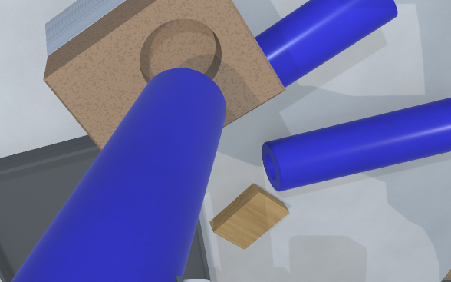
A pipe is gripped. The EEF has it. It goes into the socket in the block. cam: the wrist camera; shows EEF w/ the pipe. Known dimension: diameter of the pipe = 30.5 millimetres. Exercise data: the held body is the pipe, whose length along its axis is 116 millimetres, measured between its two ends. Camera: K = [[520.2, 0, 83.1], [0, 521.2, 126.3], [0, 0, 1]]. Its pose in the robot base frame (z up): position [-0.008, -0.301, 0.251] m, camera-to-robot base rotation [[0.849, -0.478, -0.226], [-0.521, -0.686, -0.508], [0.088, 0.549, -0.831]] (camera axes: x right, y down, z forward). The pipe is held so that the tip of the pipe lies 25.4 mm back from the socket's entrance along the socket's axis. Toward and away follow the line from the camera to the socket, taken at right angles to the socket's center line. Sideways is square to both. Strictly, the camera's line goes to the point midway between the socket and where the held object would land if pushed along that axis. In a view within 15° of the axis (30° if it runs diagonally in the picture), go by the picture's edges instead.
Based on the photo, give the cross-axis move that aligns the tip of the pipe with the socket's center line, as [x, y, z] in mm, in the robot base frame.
[7.6, 6.7, -0.9]
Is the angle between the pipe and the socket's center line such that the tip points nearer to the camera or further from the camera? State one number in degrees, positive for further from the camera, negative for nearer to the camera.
10
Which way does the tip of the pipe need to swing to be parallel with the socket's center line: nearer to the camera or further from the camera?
nearer
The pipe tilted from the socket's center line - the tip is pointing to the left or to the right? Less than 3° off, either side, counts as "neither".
right
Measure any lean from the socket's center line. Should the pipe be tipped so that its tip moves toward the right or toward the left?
Its tip should move toward the left.
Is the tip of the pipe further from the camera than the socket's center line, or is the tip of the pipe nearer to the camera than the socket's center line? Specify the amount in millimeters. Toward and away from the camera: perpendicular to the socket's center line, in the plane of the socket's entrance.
7.4 mm further
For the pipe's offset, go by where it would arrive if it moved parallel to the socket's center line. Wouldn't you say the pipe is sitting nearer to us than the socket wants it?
No
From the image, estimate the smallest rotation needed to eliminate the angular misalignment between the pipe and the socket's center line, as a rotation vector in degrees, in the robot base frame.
[11, 16, -2]
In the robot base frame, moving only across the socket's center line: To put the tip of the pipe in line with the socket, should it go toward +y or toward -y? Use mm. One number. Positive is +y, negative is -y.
6.7
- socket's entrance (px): (180, 59)
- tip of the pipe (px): (182, 108)
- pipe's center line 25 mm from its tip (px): (168, 139)
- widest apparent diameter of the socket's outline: 84 px
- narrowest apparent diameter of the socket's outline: 76 px
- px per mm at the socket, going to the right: 2.6
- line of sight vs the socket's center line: 22°
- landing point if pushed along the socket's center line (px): (171, 82)
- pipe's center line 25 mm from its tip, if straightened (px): (195, 142)
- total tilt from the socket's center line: 20°
